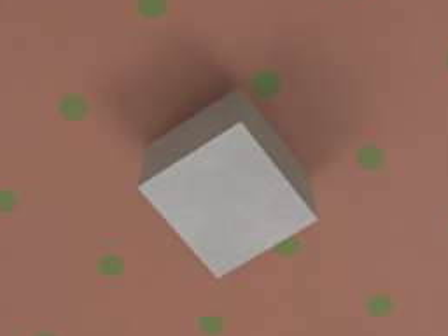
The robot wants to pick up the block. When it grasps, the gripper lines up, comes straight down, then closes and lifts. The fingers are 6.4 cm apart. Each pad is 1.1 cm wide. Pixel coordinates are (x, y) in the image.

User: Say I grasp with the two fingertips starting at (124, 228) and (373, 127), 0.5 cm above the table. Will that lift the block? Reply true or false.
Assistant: true
